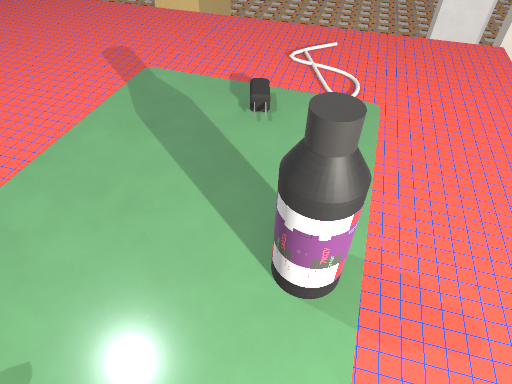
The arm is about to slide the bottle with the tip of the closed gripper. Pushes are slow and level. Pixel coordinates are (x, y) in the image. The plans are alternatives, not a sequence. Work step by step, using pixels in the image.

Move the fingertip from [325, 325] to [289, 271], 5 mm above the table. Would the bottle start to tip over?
Center of mass: [315, 215]
The push is 5 mm up, and the edge of the base is 26 mm past the center of mass.
Tipping takes table friction over about 5.2, and most tables have less.
Answer: No.

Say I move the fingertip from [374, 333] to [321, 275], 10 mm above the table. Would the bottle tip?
Center of mass: [315, 215]
The push is 10 mm up, and the edge of the base is 26 mm past the center of mass.
Tipping takes table friction over about 2.6, and most tables have less.
Answer: No

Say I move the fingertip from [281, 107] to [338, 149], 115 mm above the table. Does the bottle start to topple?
Center of mass: [315, 215]
The push is 115 mm up, and the edge of the base is 26 mm past the center of mass.
Tipping takes table friction over about 0.2, and most tables have more.
Answer: Yes.

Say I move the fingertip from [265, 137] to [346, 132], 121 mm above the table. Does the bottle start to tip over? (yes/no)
Center of mass: [315, 215]
The push is 121 mm up, and the edge of the base is 26 mm past the center of mass.
Tipping takes table friction over about 0.2, and most tables have more.
Answer: yes

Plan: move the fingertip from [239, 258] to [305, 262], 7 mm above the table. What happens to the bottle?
Center of mass: [315, 215]
The push is 7 mm up, and the edge of the base is 26 mm past the center of mass.
Tipping takes table friction over about 3.7, and most tables have less.
Answer: It slides along, and stays upright.
